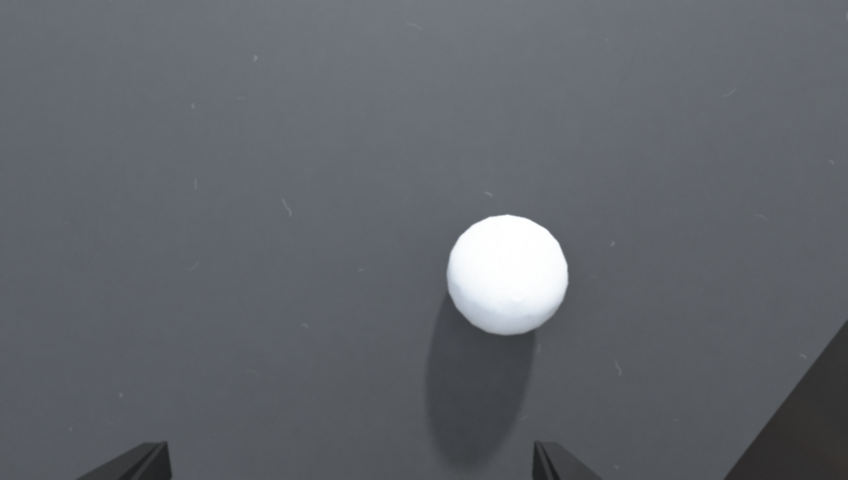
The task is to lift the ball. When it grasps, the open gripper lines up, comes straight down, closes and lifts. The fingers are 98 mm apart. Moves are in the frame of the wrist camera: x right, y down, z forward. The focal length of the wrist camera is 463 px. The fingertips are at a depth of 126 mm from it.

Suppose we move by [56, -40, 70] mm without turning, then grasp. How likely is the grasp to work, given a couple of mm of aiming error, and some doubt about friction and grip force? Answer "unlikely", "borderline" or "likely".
unlikely

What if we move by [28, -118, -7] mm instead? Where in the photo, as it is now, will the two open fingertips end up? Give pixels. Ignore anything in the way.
[266, 7] and [649, 9]

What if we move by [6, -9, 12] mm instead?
[213, 410] and [543, 410]
